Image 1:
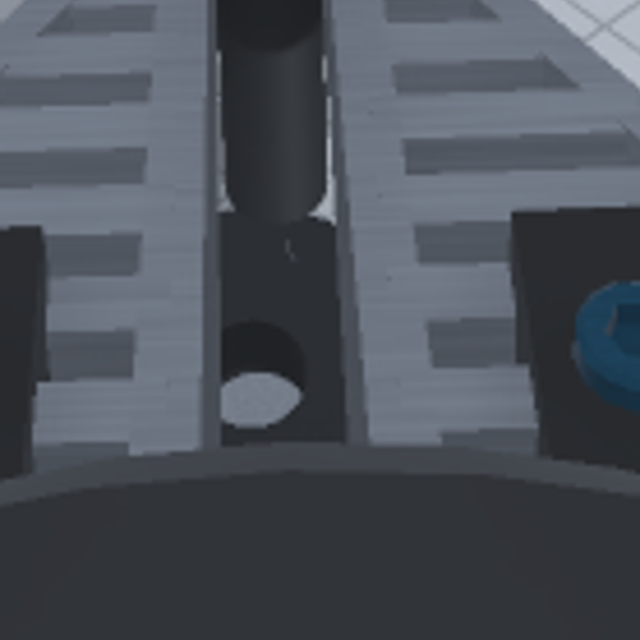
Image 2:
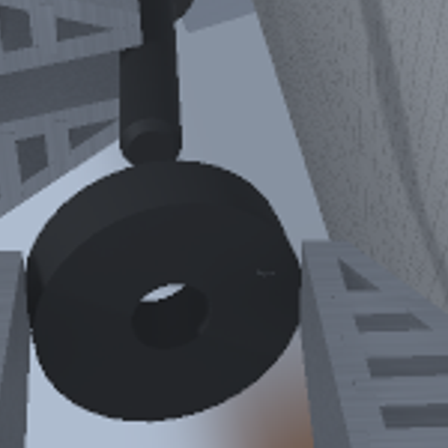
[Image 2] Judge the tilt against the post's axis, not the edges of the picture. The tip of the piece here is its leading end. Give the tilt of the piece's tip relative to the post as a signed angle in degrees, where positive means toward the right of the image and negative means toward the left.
-11°
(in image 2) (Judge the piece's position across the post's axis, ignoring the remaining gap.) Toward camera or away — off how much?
2 mm away from the camera.
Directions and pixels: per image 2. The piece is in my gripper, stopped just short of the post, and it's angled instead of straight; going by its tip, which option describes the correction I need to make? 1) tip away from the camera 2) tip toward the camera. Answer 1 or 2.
2
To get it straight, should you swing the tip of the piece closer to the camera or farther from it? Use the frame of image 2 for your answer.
closer
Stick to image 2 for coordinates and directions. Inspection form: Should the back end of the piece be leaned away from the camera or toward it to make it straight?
The back end should be leaned 2° away from the camera.
